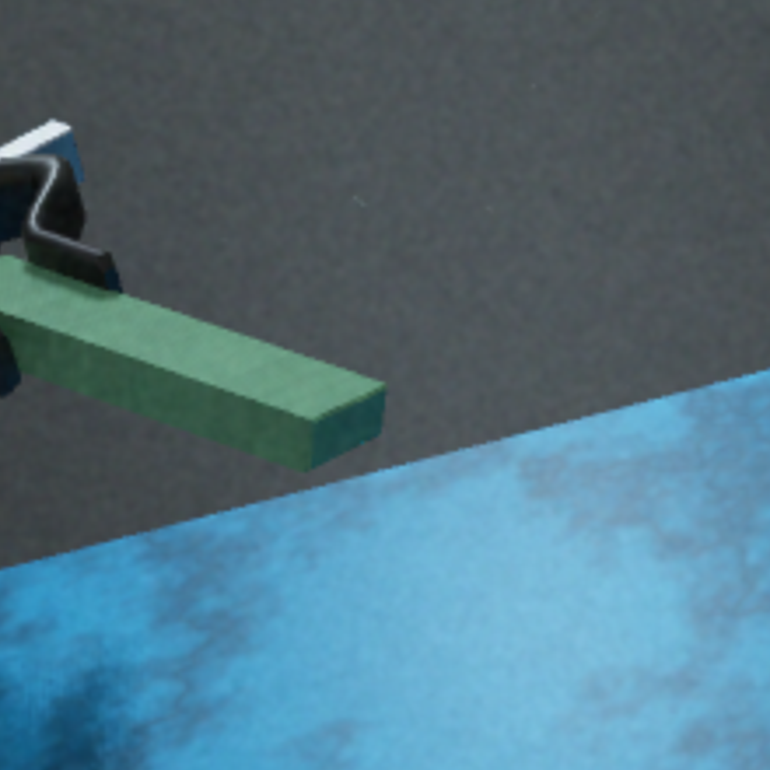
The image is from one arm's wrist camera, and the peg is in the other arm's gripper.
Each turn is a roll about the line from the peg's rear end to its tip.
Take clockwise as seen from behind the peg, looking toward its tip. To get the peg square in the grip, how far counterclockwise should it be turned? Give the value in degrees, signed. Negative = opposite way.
-19
